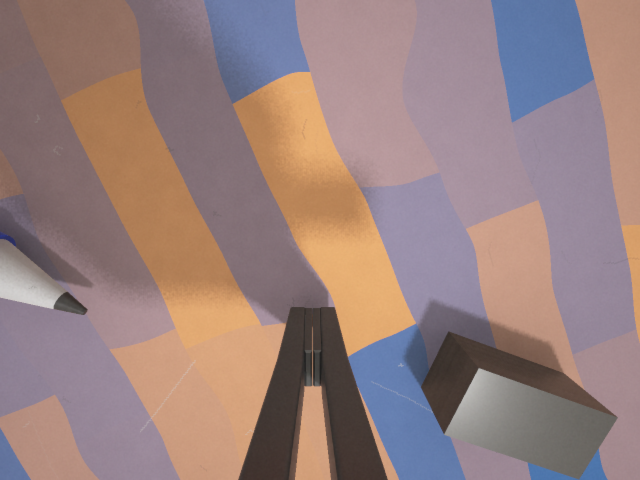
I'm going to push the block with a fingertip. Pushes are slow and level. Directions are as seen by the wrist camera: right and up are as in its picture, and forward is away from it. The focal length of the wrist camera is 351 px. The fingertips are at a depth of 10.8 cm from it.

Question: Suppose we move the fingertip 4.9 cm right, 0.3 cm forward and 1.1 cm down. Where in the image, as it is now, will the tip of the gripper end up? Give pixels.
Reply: [467, 356]

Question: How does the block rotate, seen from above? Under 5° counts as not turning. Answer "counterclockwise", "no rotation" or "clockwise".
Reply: clockwise
